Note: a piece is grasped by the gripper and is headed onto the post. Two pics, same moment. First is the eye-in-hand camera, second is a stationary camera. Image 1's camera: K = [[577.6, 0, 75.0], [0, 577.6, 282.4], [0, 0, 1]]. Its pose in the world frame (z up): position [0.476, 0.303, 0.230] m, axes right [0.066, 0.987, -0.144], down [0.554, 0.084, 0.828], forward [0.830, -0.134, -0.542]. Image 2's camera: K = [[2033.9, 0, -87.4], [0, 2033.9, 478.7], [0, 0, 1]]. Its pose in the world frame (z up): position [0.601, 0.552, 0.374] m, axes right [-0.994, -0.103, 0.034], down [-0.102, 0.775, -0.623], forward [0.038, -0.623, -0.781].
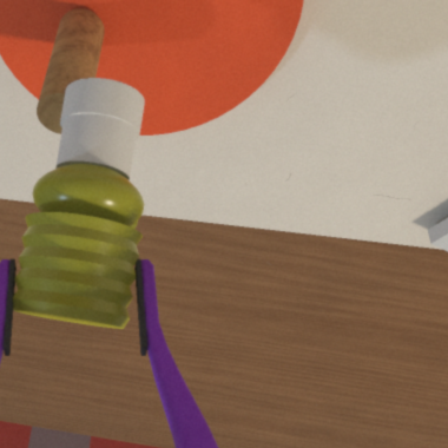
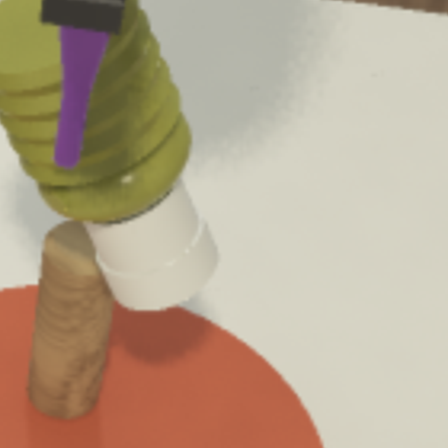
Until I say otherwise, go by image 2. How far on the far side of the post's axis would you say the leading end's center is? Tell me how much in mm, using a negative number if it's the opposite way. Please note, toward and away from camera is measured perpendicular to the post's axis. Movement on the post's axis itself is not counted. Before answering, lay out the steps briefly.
Image 2: leading end at (165, 271), post at (83, 239)
Image 1: leading end at (105, 96), post at (60, 119)
Let g be the gap along the axis, d the offset away from image 2's camera, and s the offset to the right in image 2
s ≈ 15.9 mm
In image 2 it looks -3.8 mm out along the axis: 0.72 g + 0.7 d - 0.02 s = -3.8
In image 1 it looks 9.7 mm across the axis (right is positive): -0.98 d - 0.19 s = 9.7
Solving: g = 7.8 mm, d = -13.0 mm
Answer: -13.0

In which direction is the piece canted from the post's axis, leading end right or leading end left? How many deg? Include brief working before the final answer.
Leading end at (165, 271)
50 mm back along its center line: (66, 58)
If it were straight, that would be at (205, 57)
The difference has a component of 137.0 px left
At about 6.06 px/mm, that's 137.0 / 6.06 = 22.6 mm
Its tail end leans asin(22.6 / 50) = 27° that way, so its leading end points right
Answer: 27° right

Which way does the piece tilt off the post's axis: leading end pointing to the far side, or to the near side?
Near side

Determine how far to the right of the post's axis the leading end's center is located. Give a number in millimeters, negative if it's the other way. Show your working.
Leading end at (165, 271), post at (83, 239)
Gap along the axis ≈ 7.7 mm
Pushed straight on, it lands at (159, 301)
Its miss has a component of 84.9 px right
Scale that way ≈ 5.33 px/mm
Offset = 84.9 / 5.33 = 15.9 mm
Answer: 15.9
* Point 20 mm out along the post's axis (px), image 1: (49, 169)
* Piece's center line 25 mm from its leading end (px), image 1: (89, 189)
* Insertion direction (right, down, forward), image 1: [0.14, -0.83, 0.54]
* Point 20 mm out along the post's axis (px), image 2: (94, 161)
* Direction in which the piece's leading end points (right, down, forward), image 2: [0.41, 0.65, 0.64]
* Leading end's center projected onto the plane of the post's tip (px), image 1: (108, 77)

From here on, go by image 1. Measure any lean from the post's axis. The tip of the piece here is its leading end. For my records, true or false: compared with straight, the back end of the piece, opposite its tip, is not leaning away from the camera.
False
